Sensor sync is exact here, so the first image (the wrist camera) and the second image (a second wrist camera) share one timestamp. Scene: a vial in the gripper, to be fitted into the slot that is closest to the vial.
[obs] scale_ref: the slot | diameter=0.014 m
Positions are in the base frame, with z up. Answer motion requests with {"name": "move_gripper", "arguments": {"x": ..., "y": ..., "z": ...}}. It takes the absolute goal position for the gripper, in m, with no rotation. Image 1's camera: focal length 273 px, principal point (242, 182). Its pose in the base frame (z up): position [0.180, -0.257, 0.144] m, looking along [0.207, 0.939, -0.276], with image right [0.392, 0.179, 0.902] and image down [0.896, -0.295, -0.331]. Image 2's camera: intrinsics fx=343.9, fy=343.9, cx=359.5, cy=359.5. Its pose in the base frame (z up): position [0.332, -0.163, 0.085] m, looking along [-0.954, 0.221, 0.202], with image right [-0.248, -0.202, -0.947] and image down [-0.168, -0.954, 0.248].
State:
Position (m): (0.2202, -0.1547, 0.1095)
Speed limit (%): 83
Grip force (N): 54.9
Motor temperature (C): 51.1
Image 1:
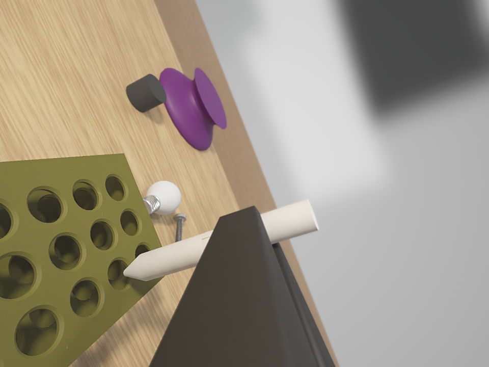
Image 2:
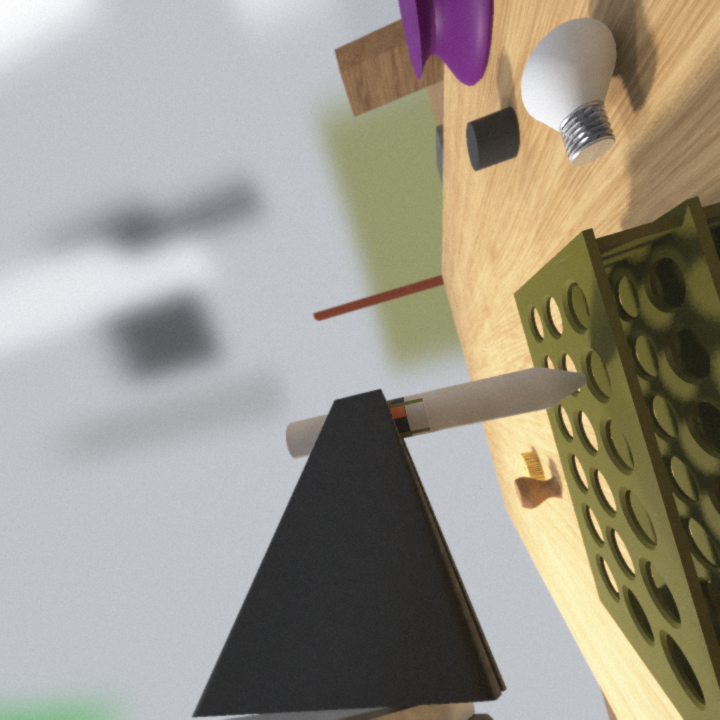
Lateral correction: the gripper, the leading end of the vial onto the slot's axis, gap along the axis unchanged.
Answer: {"name": "move_gripper", "arguments": {"x": 0.2201, "y": -0.1544, "z": 0.1095}}
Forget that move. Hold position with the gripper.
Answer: {"name": "move_gripper", "arguments": {"x": 0.2202, "y": -0.1547, "z": 0.1095}}
